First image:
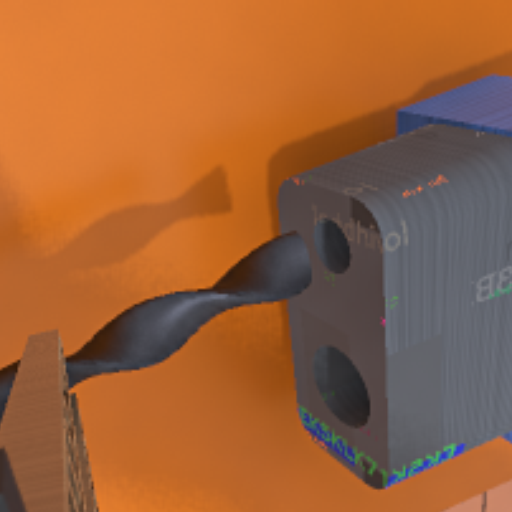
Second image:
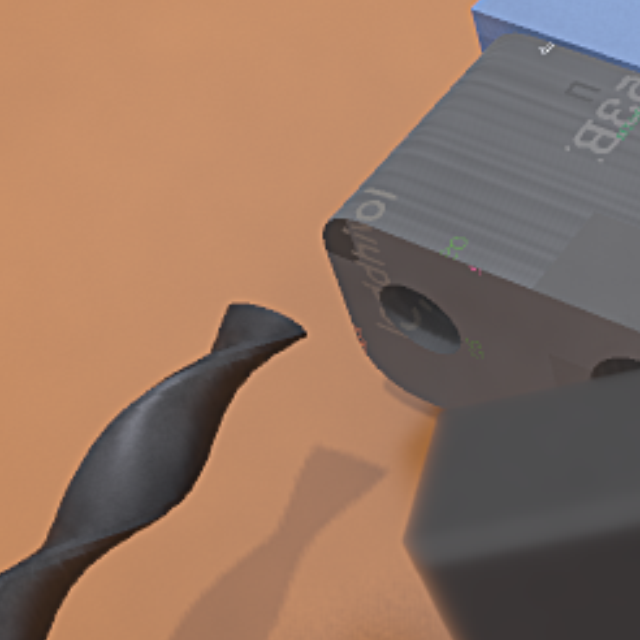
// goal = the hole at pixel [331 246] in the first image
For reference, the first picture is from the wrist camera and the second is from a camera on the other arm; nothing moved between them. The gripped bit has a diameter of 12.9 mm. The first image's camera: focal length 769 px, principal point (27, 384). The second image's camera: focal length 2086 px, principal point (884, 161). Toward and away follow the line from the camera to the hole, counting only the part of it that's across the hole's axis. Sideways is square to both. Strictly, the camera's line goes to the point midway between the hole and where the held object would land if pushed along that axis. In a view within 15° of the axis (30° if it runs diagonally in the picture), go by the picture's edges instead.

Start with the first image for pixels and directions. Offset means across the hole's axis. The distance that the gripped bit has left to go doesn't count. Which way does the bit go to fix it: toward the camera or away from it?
Away from the camera, 17 mm.
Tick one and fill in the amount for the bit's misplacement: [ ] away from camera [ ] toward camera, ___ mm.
Toward camera, 17 mm
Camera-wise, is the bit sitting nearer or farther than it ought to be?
nearer
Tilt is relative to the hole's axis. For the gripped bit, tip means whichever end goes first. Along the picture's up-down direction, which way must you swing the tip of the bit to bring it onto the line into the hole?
Downward
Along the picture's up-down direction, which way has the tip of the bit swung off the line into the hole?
Upward
